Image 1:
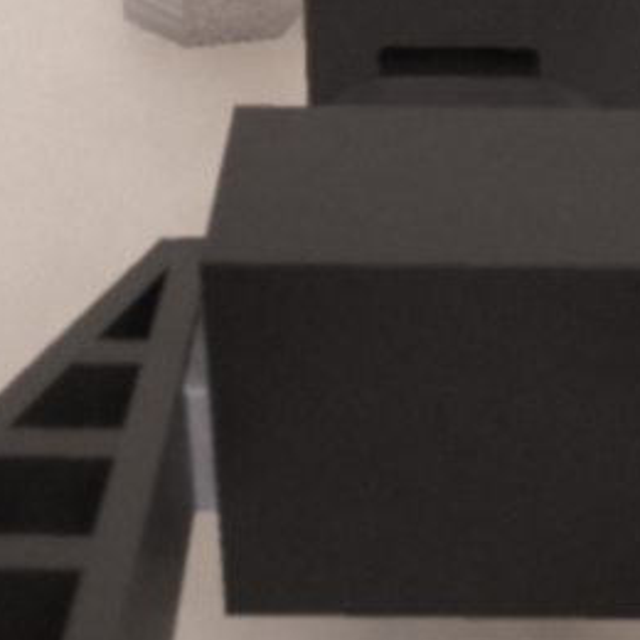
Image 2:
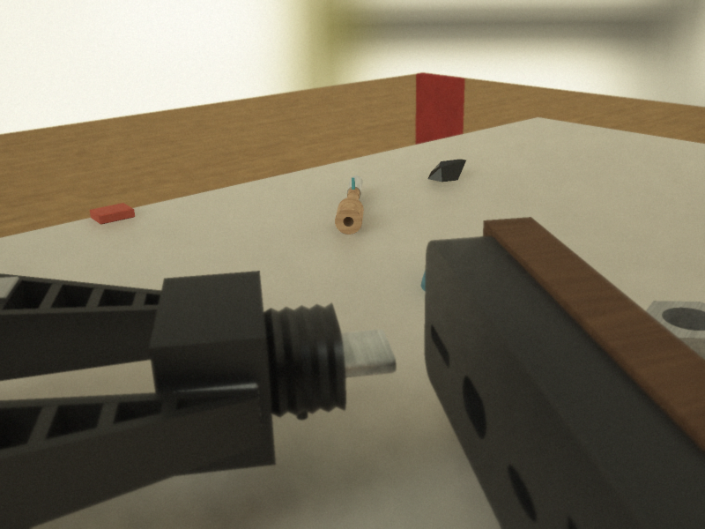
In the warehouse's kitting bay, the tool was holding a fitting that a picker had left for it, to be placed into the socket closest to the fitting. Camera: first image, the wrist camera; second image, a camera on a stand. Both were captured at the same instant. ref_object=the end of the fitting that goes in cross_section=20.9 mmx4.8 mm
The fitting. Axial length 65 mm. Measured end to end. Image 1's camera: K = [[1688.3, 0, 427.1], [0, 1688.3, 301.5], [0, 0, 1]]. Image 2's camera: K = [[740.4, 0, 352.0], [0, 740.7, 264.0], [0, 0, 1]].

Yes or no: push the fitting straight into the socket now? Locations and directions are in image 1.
Yes. It's lined up and straight, so guide it straight in.
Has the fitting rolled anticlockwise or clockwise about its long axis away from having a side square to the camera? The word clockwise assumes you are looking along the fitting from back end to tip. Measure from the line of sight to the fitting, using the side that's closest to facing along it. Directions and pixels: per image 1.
Clockwise
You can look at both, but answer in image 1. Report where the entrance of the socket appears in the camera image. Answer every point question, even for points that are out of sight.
(458, 65)
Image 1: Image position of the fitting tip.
(460, 120)
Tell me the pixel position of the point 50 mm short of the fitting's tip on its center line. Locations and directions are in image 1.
(467, 359)
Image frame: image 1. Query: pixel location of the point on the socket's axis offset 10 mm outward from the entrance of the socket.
(459, 100)
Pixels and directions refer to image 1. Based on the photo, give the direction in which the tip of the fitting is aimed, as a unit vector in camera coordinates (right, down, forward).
[0.00, -0.54, 0.84]
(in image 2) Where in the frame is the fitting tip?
(389, 350)
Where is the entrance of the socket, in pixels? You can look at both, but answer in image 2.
(439, 345)
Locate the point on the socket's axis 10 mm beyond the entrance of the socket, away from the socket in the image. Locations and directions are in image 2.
(406, 348)
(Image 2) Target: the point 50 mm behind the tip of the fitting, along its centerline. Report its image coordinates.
(217, 366)
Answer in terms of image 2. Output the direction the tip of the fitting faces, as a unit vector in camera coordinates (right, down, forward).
[0.99, -0.08, 0.13]
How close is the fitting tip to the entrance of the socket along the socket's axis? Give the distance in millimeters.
15.4 mm
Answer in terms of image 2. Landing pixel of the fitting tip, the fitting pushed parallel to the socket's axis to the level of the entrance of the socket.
(439, 345)
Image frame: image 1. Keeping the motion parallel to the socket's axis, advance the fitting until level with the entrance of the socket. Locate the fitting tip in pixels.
(458, 65)
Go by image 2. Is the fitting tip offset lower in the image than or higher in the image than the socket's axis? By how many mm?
0.0 mm
